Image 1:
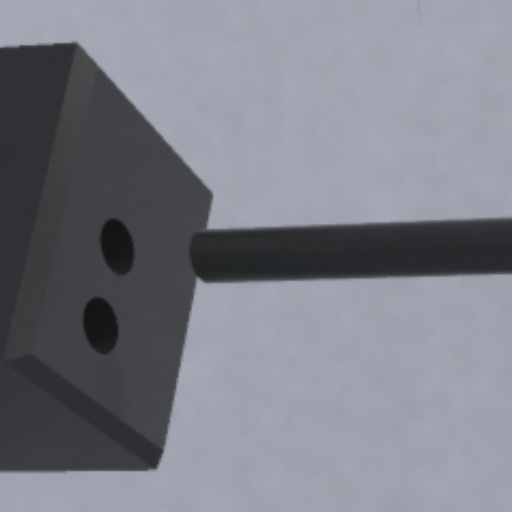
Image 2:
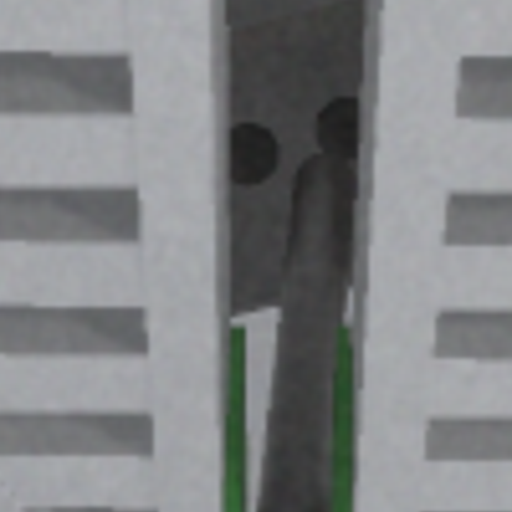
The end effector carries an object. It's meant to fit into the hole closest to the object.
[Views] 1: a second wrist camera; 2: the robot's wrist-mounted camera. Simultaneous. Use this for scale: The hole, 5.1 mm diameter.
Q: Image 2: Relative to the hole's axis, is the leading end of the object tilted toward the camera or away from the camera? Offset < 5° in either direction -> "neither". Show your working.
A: Leading end at (324, 184)
30 mm back along its center line: (306, 378)
If it were straight, that would be at (326, 394)
The difference has a component of 16.3 px toward the camera
At about 13.63 px/mm, that's 16.3 / 13.63 = 1.2 mm
Its tail end leans asin(1.2 / 30) = 2° that way, so its leading end points away from the camera
Answer: neither
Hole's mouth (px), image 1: (117, 247)
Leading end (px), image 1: (205, 256)
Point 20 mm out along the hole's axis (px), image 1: (319, 239)
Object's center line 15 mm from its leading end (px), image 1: (356, 251)
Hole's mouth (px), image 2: (346, 129)
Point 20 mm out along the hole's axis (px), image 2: (349, 252)
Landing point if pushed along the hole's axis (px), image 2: (324, 128)
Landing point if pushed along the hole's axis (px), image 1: (111, 260)
